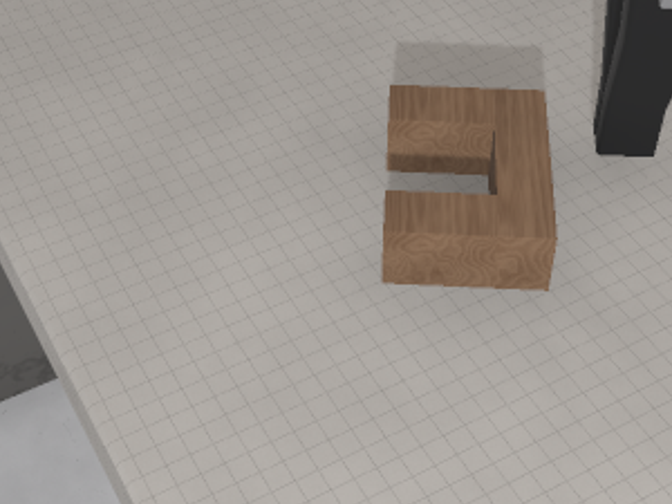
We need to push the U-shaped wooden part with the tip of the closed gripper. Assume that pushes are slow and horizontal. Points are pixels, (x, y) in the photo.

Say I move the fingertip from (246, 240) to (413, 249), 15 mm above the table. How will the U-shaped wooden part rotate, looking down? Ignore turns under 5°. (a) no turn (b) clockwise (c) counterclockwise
c

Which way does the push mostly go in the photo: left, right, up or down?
right
